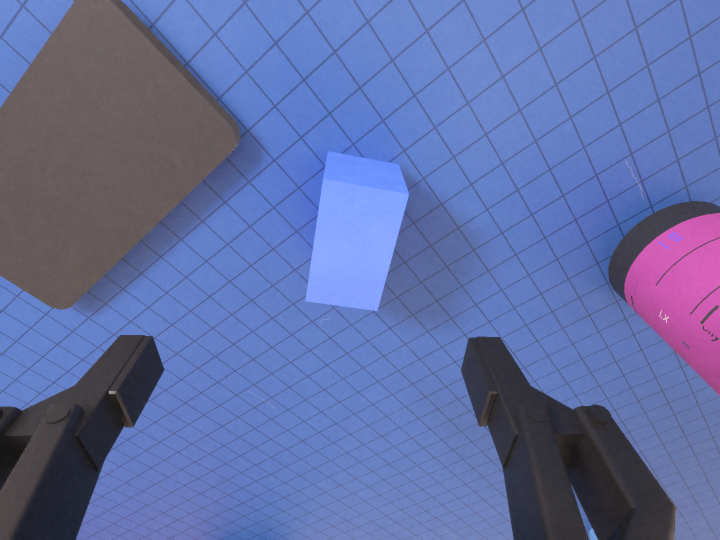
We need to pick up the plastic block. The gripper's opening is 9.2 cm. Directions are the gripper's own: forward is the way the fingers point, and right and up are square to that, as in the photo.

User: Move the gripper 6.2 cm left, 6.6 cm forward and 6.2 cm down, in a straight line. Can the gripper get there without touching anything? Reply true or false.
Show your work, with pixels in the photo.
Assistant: Path of the gripper's tip: (313, 353) to (211, 348)
Height above the table: 9.2 cm to 2.6 cm
Nothing is in the way.
Answer: true

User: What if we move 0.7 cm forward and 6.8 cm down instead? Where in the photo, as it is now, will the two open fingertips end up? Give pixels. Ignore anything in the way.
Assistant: (208, 461) and (432, 460)

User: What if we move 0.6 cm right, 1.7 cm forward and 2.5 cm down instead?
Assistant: (211, 370) and (456, 370)

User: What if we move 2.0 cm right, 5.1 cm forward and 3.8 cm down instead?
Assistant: (269, 333) and (465, 334)

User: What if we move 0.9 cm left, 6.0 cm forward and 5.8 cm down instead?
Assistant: (220, 352) and (399, 352)
